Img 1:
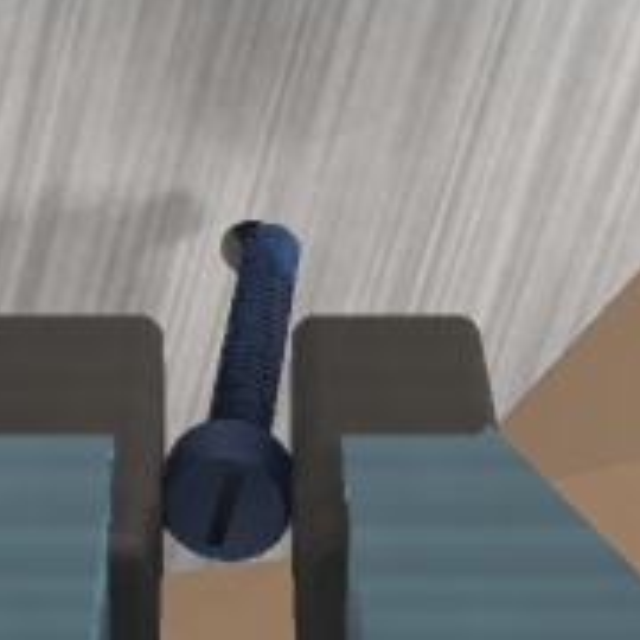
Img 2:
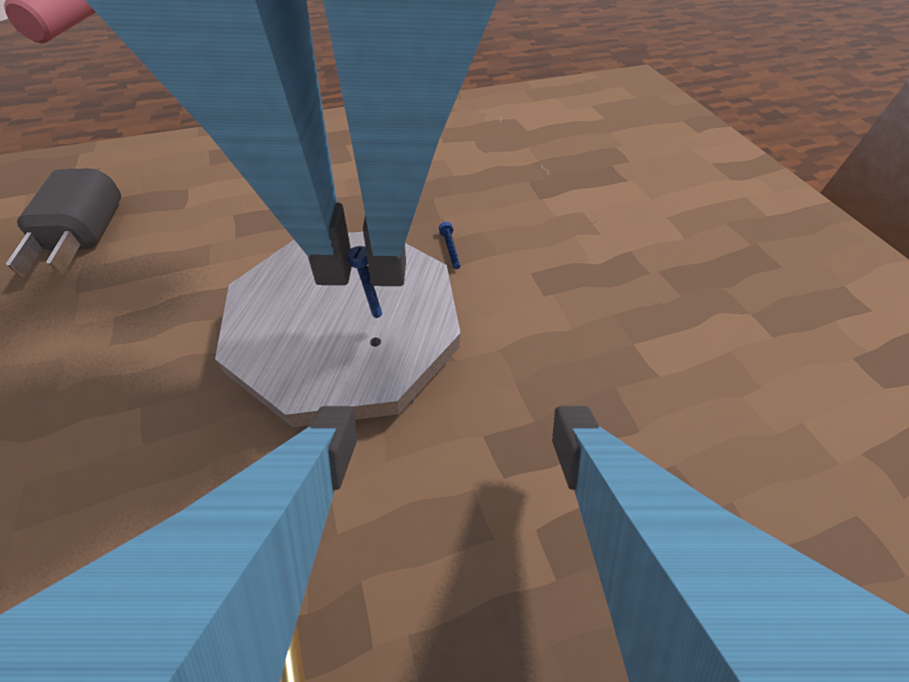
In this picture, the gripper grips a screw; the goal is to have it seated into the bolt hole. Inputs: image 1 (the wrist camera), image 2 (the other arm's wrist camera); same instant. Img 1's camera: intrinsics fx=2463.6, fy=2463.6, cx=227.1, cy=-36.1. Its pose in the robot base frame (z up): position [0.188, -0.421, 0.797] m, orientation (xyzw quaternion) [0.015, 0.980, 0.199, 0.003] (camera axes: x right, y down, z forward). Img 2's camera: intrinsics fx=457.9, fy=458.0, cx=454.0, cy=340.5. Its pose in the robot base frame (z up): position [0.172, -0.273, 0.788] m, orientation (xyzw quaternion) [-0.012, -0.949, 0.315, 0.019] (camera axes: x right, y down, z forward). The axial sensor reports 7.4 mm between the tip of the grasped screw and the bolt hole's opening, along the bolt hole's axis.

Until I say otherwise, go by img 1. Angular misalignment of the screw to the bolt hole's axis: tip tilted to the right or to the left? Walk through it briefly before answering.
Tip at (272, 247)
20 mm back along its center line: (232, 466)
If it were straight, that would be at (279, 475)
The difference has a component of 47.4 px to the left
At about 23.0 px/mm, that's 47.4 / 23.0 = 2.1 mm
Its tail end leans asin(2.1 / 20) = 6° that way, so its tip points to the right
=> Right
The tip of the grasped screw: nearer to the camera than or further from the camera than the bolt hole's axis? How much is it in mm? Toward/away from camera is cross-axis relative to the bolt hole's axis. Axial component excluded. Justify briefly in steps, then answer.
Img 1: tip at (272, 247), bolt hole at (251, 247)
Img 2: tip at (377, 314), bolt hole at (375, 341)
Let g be the gap along the axis, d the offset away from img 1's camera, and s the offset to the right in img 1
s ≈ 1.1 mm
In img 1 it looks 0.0 mm out along the axis: 0.49 g + 0.87 d - 0.01 s = 0.0
In img 2 it looks 7.6 mm out along the axis: 0.61 g - 0.78 d - 0.17 s = 7.6
Solving: g = 7.4 mm, d = -4.2 mm
=> Nearer, 4.2 mm
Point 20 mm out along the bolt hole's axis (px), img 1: (255, 459)
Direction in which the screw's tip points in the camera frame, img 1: [0.10, -0.37, 0.92]
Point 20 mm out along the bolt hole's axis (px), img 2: (366, 295)
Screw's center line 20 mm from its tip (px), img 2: (360, 262)
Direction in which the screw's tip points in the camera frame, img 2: [0.08, 0.61, 0.79]
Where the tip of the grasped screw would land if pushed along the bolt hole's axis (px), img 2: (380, 330)
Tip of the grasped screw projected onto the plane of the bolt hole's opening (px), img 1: (269, 178)
